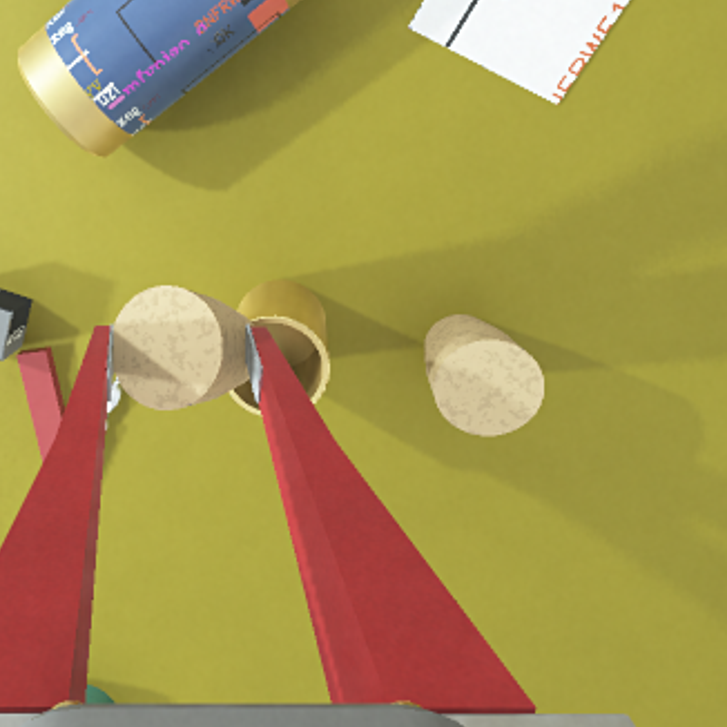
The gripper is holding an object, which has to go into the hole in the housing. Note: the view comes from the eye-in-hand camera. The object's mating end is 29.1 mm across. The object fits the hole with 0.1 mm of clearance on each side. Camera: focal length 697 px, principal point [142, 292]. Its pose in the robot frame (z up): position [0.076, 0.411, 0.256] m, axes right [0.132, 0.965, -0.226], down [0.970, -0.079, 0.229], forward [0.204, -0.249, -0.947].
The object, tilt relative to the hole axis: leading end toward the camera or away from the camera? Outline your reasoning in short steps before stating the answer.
Leading end at [224, 348]
30 mm back along its center line: [184, 348]
If it were straight, that would be at [211, 383]
The difference has a component of 24.7 px toward the camera
At about 3.57 px/mm, that's 24.7 / 3.57 = 6.9 mm
Its rear end leans asin(6.9 / 30) = 13° that way, so its leading end points away from the camera
Answer: away
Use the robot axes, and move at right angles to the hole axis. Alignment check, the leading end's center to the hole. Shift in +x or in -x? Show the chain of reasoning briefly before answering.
Move right ≈ 15.8 mm, along [0.33, 0.95, 0.00]
Move away from the camera ≈ 4.2 mm, along [0.95, -0.33, 0.00]
x: 15.8 × 0.33 + 4.2 × 0.95 = 9.2 mm
Answer: +x
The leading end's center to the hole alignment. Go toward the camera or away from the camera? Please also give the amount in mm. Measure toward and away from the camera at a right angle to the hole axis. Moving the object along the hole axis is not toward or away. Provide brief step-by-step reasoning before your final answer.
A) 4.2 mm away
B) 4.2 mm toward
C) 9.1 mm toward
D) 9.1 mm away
Leading end at [224, 348], hole at [273, 368]
Gap along the axis ≈ 5.9 mm
Pushed straight in, it lands at [226, 343]
Its miss has a component of 12.9 px toward the camera
Scale that way ≈ 3.06 px/mm
Offset = 12.9 / 3.06 = 4.2 mm
Answer: A
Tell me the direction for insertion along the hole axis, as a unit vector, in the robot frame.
[0.00, 0.00, -1.00]
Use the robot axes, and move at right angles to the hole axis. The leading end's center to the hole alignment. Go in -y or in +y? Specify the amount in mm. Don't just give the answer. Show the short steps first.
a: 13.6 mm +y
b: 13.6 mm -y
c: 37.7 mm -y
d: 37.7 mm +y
Move right ≈ 15.8 mm, along [0.33, 0.95, 0.00]
Move away from the camera ≈ 4.2 mm, along [0.95, -0.33, 0.00]
y: 15.8 × 0.95 + 4.2 × -0.33 = 13.6 mm
Answer: a
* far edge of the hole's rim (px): [262, 411]
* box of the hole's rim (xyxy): [226, 323, 322, 412]
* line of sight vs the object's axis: 20 degrees
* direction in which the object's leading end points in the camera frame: [0.46, 0.08, 0.89]
